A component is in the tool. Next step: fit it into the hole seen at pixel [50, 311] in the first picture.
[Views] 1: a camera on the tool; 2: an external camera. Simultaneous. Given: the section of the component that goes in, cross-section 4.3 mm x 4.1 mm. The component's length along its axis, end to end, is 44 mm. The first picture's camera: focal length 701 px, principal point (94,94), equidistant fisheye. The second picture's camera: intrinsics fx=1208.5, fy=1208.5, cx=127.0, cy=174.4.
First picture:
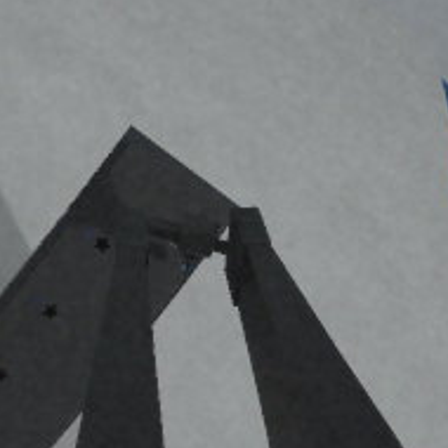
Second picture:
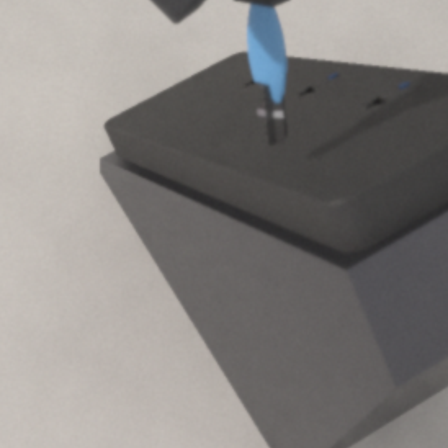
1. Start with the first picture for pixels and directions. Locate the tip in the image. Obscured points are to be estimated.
(184,264)
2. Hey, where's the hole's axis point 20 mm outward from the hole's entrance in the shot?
(45,326)
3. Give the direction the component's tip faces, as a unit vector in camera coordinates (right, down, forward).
[0.04, 0.39, 0.92]
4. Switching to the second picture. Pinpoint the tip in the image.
(275,141)
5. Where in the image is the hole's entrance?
(308,90)
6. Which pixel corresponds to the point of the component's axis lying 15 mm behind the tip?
(266,51)
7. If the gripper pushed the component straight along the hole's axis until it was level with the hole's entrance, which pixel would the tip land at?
(288,172)
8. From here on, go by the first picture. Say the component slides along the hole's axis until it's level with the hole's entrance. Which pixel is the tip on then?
(182,262)
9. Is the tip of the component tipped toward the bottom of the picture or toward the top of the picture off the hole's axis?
down
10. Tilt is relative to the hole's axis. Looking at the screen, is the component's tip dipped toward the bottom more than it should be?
Yes
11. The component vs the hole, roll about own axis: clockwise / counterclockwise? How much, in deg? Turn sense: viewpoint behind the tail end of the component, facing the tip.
Hard to tell from this view: probably between 16° counterclockwise and 46° counterclockwise. I'd look again from closer, or from another side.
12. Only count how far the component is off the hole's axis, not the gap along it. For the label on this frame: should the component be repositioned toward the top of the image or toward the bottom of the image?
Bottom
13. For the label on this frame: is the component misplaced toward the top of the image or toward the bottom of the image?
Top
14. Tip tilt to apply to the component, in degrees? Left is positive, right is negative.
+2°
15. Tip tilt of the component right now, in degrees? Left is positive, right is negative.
-2°
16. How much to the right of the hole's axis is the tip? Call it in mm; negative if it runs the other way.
40.6
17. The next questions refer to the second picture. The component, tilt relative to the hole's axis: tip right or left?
left
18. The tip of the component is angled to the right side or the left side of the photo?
It is angled to the left side.
